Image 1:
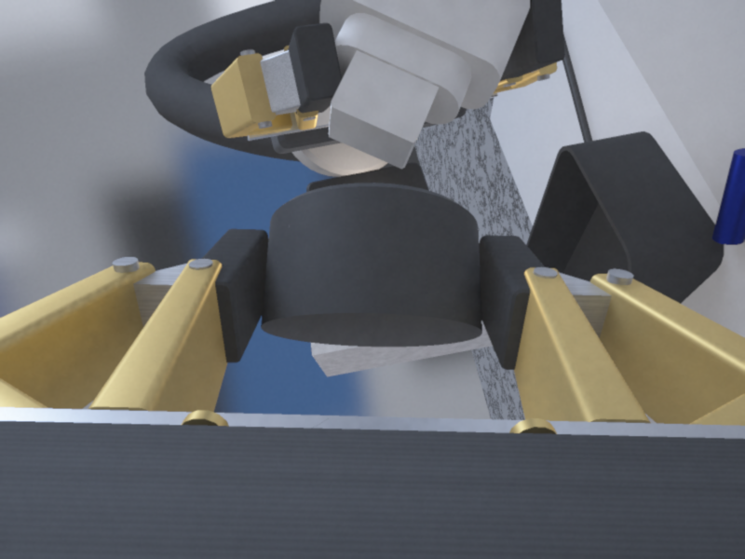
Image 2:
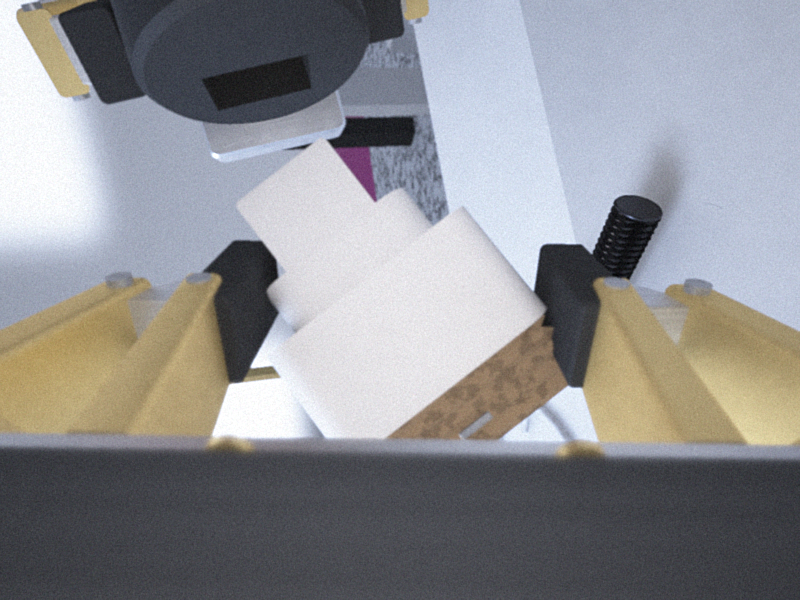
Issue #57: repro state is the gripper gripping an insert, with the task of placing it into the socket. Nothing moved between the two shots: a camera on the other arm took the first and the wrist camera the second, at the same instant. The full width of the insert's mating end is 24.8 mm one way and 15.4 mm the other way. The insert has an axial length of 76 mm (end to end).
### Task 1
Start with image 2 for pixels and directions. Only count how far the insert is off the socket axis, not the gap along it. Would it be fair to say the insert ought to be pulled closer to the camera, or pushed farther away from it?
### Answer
pushed
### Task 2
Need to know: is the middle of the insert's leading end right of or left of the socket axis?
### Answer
left
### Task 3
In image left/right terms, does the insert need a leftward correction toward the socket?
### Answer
No
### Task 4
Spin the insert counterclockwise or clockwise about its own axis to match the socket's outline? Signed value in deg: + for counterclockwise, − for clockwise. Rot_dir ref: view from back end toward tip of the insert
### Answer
-8
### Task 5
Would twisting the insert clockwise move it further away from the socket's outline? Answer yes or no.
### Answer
No
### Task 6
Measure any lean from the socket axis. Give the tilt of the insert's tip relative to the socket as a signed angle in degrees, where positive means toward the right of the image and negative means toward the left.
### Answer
-20°
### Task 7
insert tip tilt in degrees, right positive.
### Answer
-20
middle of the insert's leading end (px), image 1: [368, 139]
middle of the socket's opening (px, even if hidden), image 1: [369, 219]
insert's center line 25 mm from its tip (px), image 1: [399, 71]
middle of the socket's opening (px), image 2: [260, 83]
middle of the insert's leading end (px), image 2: [286, 178]
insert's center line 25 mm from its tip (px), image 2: [350, 261]
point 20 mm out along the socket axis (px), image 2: [284, 160]
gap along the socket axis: 26 mm
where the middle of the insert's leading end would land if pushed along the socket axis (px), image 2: [253, 75]
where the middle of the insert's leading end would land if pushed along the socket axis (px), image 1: [366, 225]
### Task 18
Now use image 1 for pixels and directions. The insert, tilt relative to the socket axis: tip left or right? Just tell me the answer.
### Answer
left
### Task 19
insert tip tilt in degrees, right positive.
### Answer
-20
